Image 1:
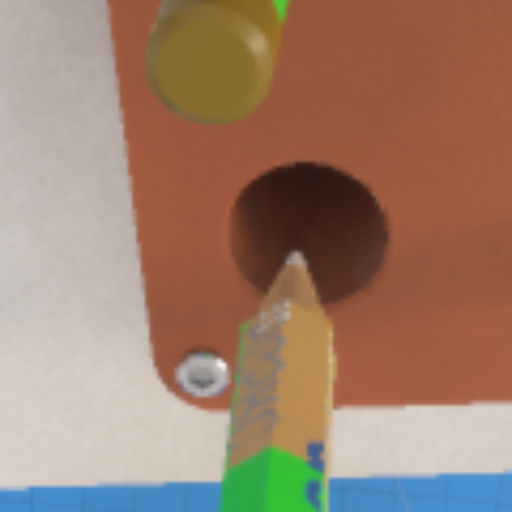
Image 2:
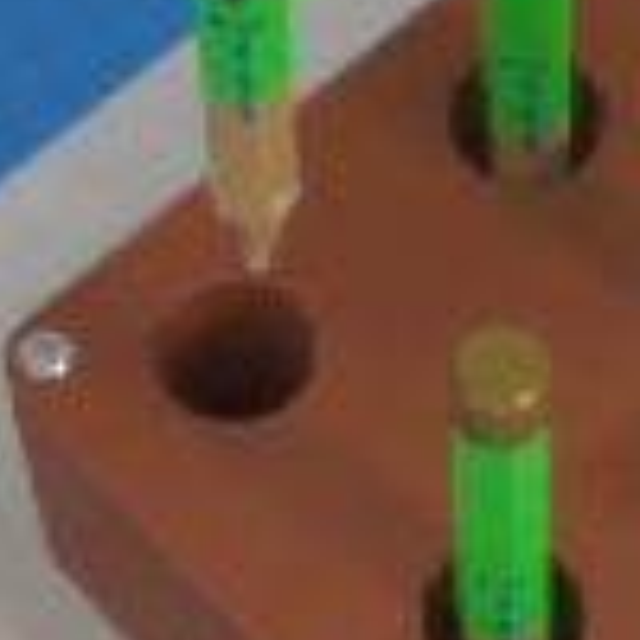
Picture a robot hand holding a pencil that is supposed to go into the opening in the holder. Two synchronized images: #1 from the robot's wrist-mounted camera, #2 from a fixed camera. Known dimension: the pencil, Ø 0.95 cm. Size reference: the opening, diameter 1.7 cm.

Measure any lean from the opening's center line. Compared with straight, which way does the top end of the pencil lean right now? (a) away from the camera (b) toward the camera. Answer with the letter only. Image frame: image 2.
b
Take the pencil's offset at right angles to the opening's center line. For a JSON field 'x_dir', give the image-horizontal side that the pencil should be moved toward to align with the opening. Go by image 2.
left
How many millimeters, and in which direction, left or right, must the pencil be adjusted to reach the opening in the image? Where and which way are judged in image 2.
4 mm, left
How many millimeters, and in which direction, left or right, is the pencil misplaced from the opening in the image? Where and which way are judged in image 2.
4 mm, right
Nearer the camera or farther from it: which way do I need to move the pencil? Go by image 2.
Nearer the camera.
